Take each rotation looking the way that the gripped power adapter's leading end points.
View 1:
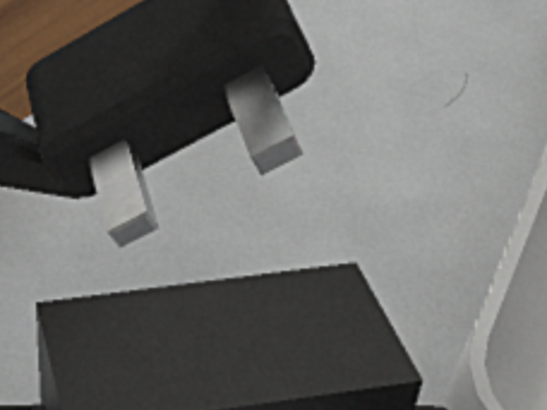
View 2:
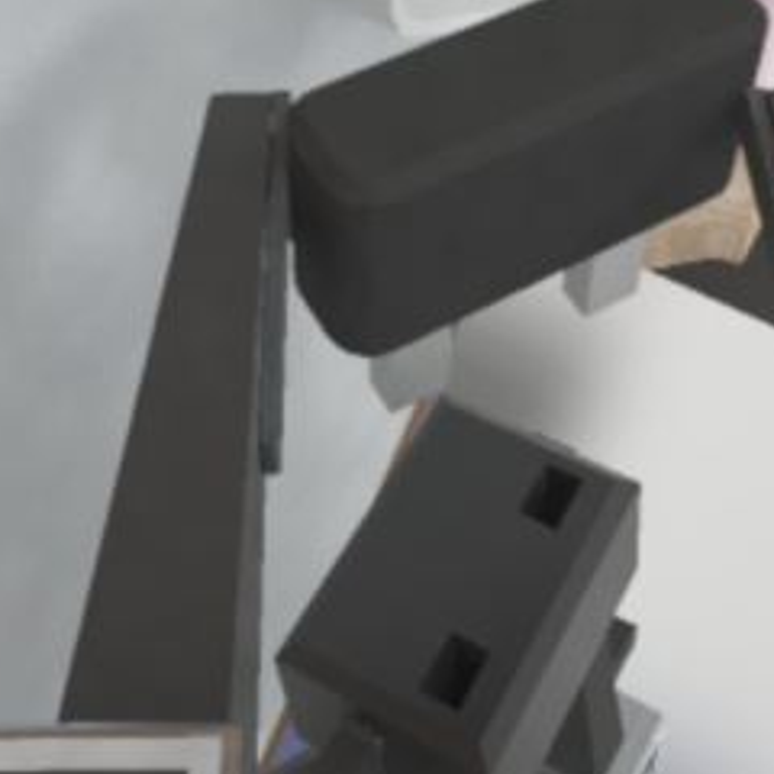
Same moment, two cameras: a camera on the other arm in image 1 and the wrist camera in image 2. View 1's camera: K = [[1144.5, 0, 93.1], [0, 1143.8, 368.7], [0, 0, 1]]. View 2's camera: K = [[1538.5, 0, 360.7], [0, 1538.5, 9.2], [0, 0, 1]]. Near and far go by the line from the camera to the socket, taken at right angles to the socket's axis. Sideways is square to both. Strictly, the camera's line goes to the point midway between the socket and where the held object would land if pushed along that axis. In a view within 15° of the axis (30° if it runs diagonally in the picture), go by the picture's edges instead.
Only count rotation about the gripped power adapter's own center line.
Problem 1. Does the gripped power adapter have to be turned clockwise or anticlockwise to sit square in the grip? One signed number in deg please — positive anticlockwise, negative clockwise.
-29
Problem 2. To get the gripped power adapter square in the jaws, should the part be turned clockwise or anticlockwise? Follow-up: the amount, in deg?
29° clockwise
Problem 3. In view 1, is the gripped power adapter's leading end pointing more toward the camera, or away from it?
toward
